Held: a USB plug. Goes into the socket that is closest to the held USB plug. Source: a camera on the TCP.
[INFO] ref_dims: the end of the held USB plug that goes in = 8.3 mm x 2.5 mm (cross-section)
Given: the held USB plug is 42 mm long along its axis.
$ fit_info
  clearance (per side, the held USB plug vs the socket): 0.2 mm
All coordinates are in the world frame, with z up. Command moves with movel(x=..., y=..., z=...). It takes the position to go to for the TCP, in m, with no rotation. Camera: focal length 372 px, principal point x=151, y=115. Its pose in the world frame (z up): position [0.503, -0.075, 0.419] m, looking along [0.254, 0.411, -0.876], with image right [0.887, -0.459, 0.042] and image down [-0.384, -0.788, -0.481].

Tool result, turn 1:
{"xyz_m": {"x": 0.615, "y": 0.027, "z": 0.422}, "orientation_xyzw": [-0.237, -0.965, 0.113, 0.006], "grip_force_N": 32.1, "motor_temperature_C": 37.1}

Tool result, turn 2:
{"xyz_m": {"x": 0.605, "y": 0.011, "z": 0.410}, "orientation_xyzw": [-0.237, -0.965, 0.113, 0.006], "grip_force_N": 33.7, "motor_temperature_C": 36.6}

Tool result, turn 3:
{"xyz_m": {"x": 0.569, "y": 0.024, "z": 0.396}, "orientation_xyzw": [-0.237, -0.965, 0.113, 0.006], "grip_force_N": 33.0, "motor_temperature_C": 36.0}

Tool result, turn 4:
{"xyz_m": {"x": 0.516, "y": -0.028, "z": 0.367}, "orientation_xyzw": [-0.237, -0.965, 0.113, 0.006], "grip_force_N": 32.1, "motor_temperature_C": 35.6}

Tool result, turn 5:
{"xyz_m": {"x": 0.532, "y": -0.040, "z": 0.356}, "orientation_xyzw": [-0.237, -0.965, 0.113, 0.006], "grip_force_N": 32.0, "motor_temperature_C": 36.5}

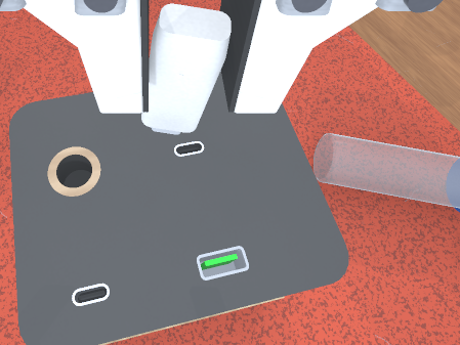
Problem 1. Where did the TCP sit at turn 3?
{"x": 0.569, "y": 0.024, "z": 0.396}
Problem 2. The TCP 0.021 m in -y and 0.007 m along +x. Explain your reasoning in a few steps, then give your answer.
Now at {"x": 0.532, "y": -0.040, "z": 0.356}
Move by {"x": 0.007, "y": -0.021, "z": 0.000}
x: 0.532 + 0.007 = 0.539
y: -0.040 - 0.021 = -0.061
z: 0.356 + 0.000 = 0.356
Final answer: movel(x=0.539, y=-0.061, z=0.356)
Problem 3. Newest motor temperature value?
36.5 C
